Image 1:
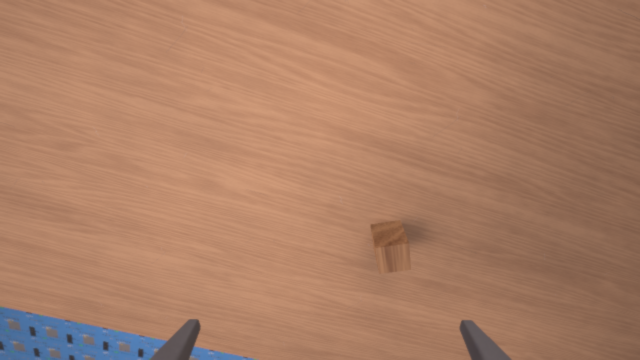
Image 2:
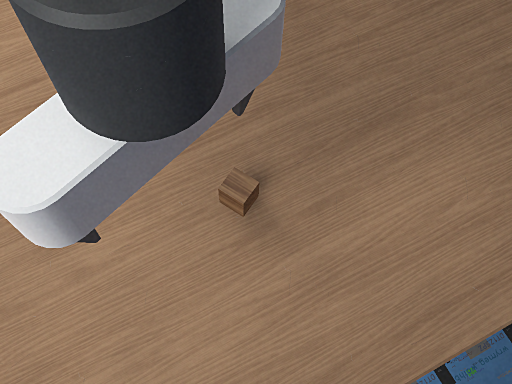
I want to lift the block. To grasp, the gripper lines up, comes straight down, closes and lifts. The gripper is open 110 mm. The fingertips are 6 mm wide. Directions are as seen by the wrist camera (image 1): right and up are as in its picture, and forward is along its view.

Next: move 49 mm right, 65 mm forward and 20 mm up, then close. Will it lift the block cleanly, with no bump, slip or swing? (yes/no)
yes

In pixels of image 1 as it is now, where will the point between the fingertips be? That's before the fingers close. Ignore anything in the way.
(401, 244)

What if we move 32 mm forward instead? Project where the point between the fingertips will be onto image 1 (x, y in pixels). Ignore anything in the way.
(326, 295)
